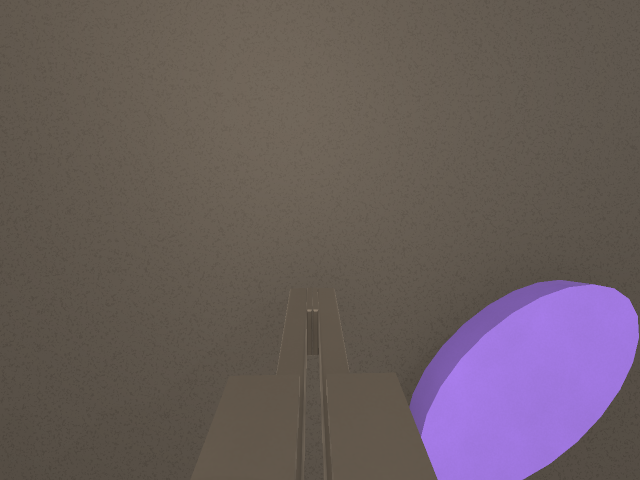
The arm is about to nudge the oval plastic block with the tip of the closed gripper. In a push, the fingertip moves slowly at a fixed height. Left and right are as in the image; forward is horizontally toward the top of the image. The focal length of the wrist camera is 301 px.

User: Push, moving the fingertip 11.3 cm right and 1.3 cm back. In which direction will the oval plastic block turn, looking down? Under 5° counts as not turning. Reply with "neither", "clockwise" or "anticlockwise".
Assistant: clockwise

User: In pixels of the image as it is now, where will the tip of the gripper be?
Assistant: (543, 334)

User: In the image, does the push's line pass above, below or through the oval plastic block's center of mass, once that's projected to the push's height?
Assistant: Above it

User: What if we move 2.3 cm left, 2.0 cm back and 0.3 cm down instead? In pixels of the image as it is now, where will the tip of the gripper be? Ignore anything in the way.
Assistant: (265, 349)
